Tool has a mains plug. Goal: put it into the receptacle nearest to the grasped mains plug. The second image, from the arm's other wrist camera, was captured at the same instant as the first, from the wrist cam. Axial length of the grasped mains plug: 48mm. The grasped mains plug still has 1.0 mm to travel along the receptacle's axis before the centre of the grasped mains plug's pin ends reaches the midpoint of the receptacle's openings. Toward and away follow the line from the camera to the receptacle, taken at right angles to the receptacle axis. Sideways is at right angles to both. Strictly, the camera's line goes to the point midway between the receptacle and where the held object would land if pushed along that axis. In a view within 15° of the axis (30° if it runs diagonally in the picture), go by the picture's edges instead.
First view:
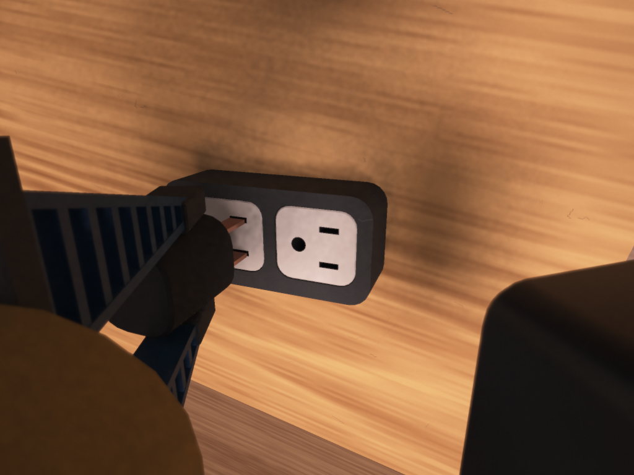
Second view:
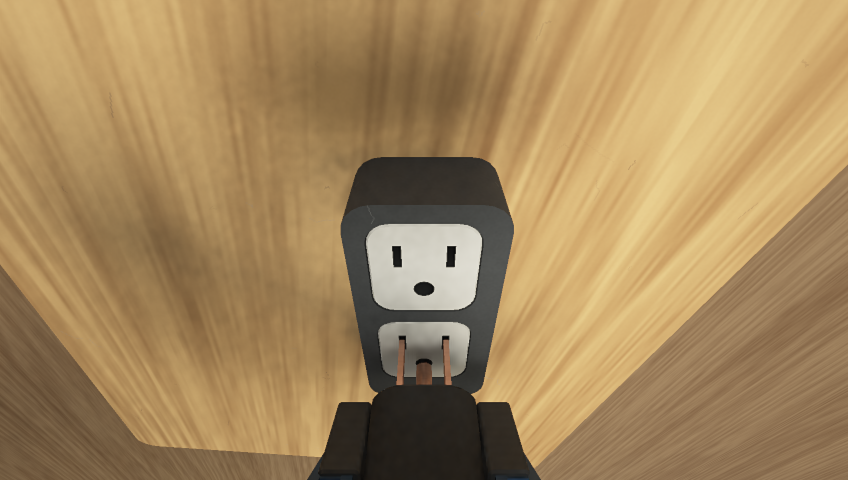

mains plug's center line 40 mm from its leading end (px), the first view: (149, 280)
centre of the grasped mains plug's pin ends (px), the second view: (423, 354)
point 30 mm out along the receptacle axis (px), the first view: (174, 265)
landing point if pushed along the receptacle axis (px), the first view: (227, 234)
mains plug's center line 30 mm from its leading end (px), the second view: (423, 466)
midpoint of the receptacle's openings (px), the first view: (227, 234)

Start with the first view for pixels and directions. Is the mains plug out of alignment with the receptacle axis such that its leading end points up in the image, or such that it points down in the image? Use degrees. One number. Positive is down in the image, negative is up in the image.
0
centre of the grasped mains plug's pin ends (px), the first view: (226, 235)
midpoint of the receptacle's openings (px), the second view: (424, 352)

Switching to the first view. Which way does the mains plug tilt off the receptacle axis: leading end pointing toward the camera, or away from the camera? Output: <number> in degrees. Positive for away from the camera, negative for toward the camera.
0
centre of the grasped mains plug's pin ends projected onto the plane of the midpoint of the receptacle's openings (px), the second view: (423, 351)

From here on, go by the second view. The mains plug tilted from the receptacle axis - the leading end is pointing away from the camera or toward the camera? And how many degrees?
0°
